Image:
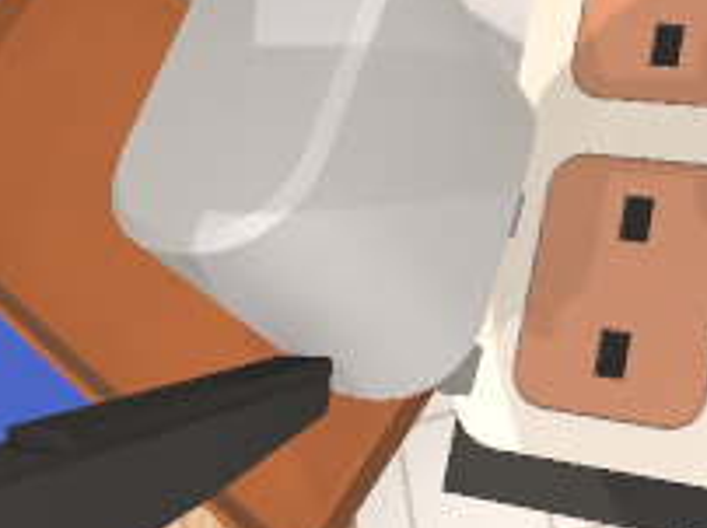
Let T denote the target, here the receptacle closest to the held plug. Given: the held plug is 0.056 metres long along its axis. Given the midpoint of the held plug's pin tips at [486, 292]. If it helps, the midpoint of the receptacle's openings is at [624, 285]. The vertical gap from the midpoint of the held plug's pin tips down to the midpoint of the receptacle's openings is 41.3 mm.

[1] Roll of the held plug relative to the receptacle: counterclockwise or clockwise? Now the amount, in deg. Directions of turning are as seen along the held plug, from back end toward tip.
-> 4.5° counterclockwise
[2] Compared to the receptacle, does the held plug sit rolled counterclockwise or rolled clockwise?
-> Counterclockwise
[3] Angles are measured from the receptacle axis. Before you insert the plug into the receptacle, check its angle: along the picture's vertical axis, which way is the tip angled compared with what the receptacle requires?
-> Down
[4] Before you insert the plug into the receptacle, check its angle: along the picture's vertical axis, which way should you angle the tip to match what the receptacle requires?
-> Up
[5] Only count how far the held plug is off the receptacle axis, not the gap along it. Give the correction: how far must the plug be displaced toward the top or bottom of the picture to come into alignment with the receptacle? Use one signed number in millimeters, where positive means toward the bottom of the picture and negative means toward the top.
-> -7 mm
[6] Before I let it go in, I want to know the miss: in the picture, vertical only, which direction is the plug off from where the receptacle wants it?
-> Down
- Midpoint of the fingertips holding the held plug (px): [310, 125]
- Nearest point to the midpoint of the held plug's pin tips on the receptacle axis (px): [507, 240]
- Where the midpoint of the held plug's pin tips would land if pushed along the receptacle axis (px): [608, 328]
